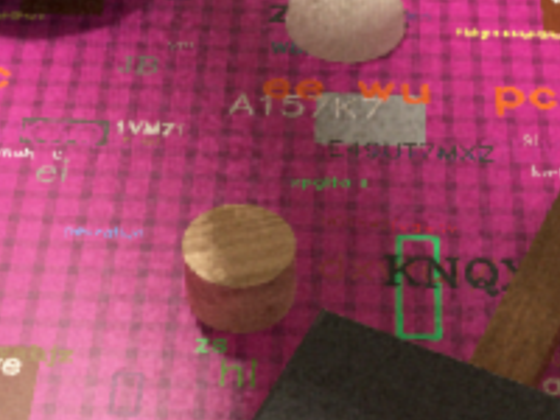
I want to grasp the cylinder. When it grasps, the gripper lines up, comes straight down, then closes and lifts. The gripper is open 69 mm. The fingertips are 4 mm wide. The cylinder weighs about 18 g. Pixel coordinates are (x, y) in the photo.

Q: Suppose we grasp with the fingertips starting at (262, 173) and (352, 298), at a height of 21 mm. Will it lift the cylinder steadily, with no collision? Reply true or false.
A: false
